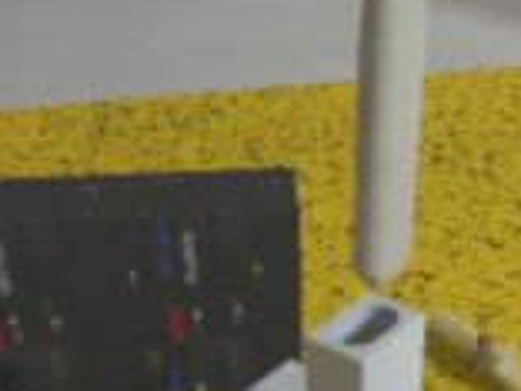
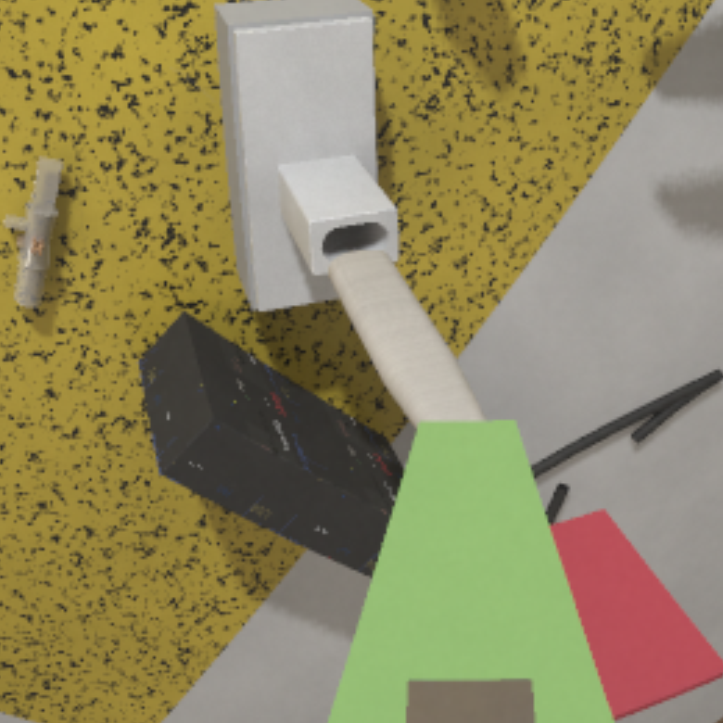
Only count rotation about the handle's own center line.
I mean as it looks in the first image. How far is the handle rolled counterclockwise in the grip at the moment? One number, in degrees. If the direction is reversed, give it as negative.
0.0
